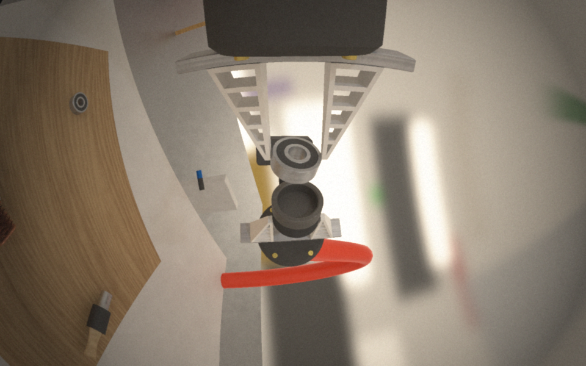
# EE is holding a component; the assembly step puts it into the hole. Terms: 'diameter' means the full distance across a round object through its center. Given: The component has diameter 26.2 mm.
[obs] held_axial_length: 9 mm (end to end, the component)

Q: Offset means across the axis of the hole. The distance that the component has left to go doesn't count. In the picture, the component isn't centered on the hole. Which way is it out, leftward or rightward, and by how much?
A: Leftward, 4.3 mm
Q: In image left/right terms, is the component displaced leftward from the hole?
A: Yes
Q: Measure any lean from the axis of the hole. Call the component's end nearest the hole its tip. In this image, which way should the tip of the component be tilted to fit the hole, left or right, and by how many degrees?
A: Right, 8 degrees
